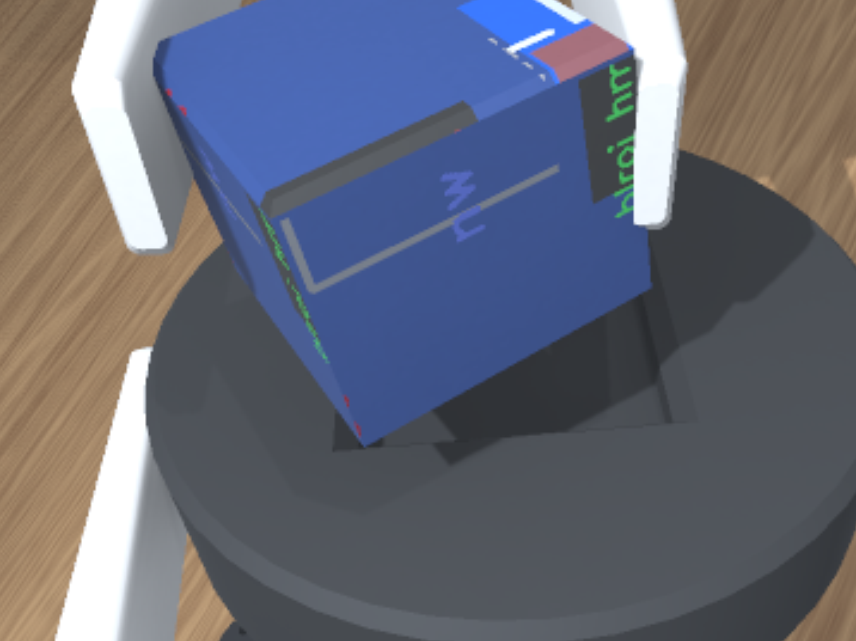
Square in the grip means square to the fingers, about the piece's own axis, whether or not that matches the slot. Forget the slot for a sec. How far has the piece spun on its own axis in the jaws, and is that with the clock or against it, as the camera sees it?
28 degrees against the clock

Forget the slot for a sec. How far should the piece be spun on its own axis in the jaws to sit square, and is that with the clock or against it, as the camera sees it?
28 degrees with the clock

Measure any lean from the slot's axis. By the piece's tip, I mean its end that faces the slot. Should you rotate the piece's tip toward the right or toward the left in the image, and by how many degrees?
Toward the left, 6°

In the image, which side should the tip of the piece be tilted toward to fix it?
Left

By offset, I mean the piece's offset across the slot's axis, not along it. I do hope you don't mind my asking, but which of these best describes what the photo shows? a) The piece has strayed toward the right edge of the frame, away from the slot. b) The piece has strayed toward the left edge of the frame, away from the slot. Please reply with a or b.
b

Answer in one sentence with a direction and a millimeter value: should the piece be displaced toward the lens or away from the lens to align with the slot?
It should be displaced 6.9 mm away from the lens.

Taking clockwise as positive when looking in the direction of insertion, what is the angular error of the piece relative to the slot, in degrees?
-28°
